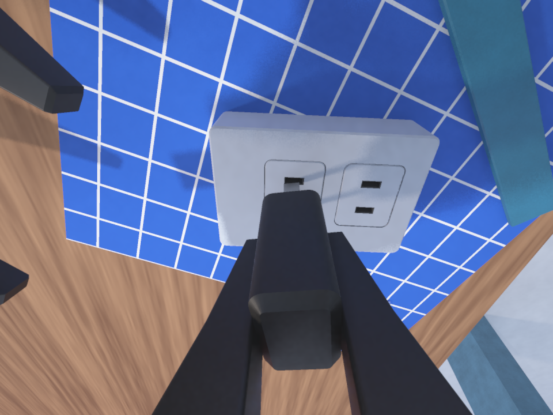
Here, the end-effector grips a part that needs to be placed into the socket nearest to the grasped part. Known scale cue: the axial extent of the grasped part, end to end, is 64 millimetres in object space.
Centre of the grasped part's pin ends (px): (293, 197)
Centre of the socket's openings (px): (293, 194)
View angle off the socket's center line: 30°
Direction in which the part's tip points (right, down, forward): [0.02, -0.56, 0.83]
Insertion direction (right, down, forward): [0.02, -0.56, 0.83]
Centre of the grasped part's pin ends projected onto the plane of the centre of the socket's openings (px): (292, 196)
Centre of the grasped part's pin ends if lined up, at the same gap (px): (293, 195)
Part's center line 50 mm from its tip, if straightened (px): (297, 292)

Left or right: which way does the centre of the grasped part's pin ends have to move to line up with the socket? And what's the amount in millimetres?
Right, 0.1 mm

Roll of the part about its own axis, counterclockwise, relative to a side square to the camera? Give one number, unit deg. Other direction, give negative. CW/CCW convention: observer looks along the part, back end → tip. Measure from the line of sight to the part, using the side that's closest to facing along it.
3

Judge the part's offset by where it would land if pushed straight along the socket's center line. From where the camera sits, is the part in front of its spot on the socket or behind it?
behind

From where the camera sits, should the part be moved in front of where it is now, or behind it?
in front

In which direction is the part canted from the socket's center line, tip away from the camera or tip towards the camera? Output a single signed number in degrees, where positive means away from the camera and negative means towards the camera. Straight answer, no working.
0

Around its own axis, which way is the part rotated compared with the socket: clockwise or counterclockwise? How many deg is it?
Counterclockwise, 9°

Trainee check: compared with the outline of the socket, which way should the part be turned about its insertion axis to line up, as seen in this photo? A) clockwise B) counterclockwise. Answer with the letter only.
A
